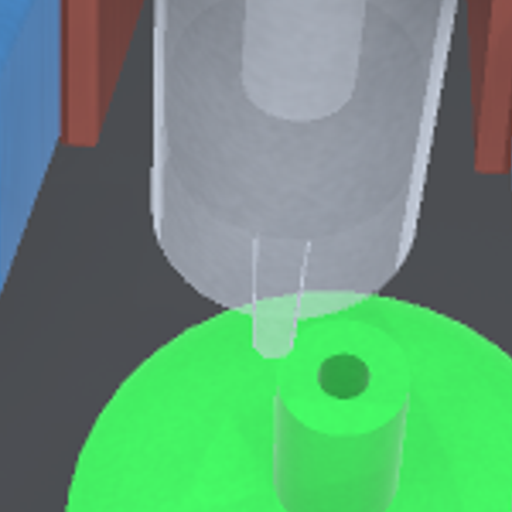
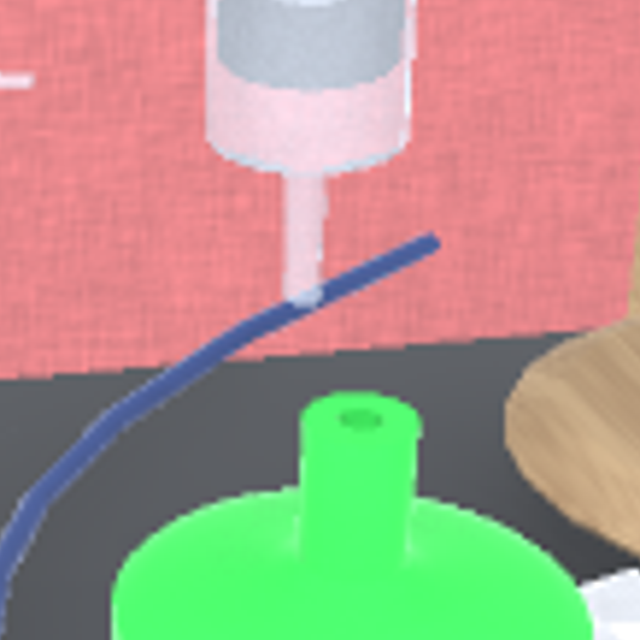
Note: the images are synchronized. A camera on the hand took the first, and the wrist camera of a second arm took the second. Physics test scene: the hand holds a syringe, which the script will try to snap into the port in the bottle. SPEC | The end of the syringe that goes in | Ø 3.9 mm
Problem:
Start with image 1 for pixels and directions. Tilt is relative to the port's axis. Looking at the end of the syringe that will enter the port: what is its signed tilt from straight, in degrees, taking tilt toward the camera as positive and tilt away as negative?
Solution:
-2°
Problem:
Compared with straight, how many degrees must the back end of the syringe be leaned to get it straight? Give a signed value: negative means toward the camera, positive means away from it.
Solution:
+2°
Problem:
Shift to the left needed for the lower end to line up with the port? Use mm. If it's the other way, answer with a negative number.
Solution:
-5.6
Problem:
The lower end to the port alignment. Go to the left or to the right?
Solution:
Right
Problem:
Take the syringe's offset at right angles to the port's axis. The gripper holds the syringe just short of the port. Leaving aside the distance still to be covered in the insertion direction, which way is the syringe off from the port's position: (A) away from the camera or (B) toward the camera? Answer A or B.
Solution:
B
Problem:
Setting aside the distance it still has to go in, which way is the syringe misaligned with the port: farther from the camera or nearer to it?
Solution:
Nearer
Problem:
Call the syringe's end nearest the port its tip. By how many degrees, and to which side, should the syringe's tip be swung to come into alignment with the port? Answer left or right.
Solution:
2 degrees, right
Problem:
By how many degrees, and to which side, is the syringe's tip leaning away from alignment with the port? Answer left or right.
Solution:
2 degrees, left
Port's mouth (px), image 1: [343, 376]
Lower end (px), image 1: [272, 340]
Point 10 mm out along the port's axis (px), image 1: [349, 301]
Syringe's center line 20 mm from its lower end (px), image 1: [288, 176]
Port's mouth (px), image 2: [361, 419]
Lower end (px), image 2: [302, 298]
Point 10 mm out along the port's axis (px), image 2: [367, 322]
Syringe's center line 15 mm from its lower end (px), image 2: [306, 150]
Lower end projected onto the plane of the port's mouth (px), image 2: [296, 399]
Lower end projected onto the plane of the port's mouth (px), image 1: [270, 419]
